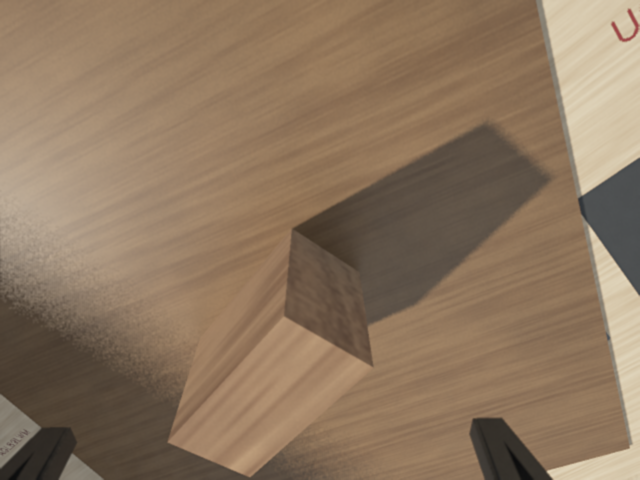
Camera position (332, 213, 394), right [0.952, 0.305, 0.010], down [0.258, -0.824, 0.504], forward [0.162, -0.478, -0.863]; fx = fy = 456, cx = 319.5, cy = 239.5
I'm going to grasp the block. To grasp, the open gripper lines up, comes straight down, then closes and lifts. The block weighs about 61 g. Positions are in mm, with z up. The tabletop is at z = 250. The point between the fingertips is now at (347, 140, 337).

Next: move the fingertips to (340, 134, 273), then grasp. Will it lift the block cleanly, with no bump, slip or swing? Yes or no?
No
